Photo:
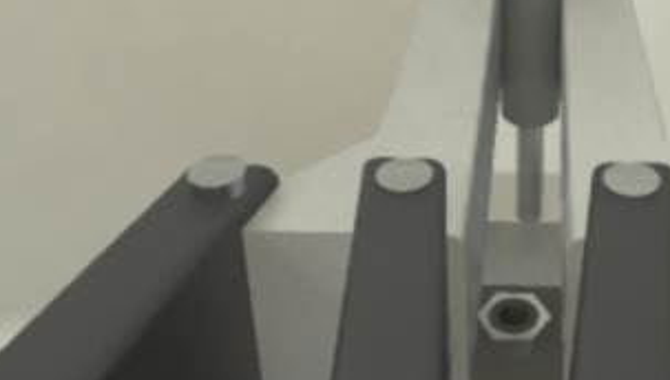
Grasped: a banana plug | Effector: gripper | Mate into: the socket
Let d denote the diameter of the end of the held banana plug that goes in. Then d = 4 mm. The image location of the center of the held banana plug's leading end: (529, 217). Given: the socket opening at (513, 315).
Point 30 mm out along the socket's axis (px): (513, 140)
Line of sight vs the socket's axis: 47°
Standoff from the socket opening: 11.9 mm
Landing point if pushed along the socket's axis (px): (528, 281)
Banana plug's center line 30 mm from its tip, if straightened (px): (531, 35)

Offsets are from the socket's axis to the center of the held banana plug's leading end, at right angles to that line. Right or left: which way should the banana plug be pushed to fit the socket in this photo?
It should be pushed to the left.

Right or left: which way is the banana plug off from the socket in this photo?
It's off to the right.

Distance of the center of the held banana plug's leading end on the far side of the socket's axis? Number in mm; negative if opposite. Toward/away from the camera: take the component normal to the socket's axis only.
7.3

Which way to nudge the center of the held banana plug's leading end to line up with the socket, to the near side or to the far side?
Near side
